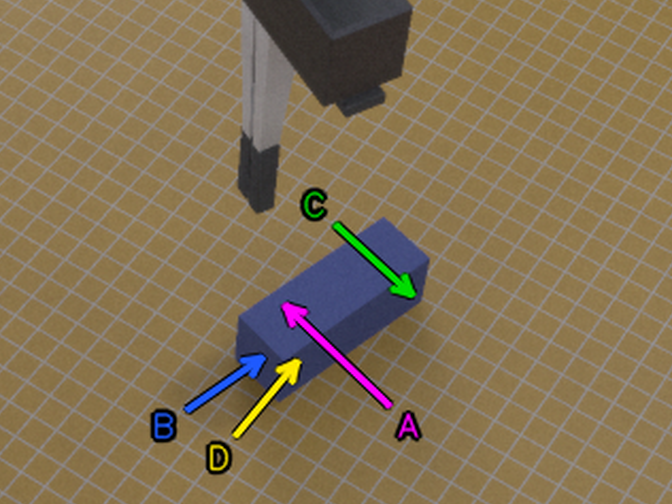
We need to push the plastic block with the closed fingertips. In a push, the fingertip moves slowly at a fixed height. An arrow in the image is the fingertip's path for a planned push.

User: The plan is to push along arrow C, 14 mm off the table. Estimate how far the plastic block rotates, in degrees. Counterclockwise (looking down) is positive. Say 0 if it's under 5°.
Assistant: -38
